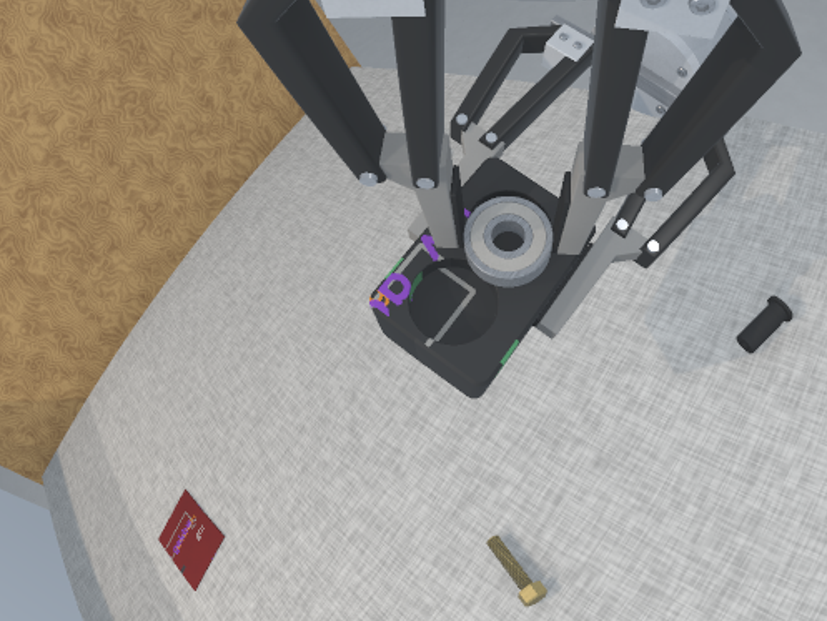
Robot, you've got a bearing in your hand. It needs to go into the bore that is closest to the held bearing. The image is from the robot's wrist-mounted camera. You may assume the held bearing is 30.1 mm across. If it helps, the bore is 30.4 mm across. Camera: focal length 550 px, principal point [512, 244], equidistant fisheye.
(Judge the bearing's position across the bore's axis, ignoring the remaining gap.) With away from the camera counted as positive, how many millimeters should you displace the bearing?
7.6 mm
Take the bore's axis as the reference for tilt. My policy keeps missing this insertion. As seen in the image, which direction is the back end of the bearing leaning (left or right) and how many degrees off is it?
Left, 6.1 degrees
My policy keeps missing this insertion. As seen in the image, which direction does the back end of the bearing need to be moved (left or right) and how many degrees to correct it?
Right, 6.1 degrees
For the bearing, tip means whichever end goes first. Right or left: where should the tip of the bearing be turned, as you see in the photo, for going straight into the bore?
left
